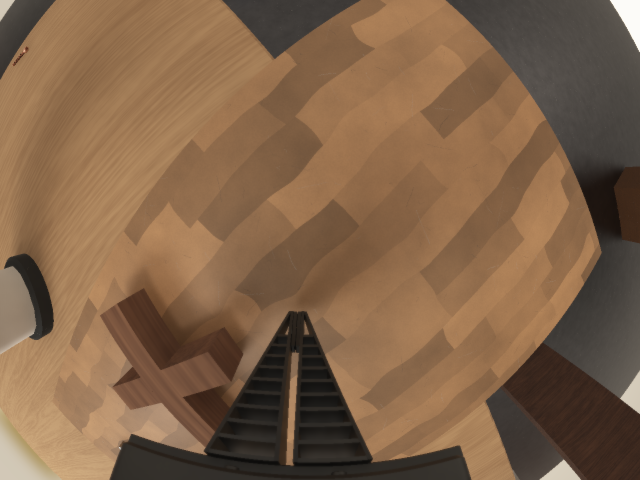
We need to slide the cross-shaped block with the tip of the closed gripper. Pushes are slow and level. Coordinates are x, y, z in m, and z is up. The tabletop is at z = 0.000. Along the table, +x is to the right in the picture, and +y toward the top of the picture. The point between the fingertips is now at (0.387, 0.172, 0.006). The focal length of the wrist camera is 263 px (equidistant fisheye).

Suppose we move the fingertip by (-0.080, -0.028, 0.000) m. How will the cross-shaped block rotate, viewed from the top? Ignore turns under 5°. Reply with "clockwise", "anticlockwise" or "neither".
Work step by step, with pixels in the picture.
The push goes from (297, 314) to (183, 345).
In the picture, it goes mostly left.
The center of mass is at (170, 374). Projected to the push's height, it's at (176, 367).
The push's line passes above the center of mass.
Pushing left, above the center of mass, turns it counterclockwise.
Answer: anticlockwise
